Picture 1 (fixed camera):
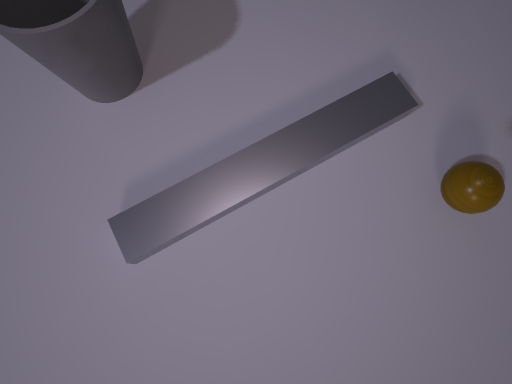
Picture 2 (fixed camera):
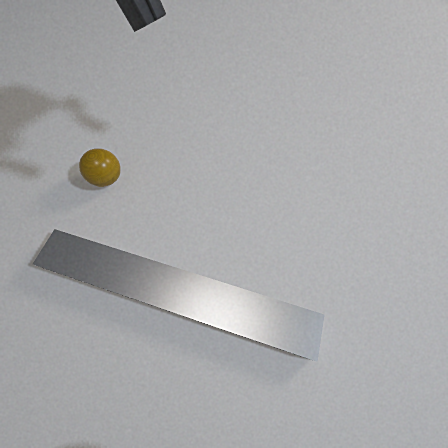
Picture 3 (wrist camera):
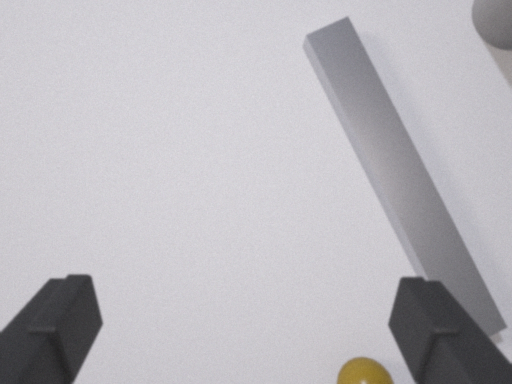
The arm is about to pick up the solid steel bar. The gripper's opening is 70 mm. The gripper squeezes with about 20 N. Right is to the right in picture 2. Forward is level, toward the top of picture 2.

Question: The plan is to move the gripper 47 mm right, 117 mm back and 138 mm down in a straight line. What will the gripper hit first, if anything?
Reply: Nothing
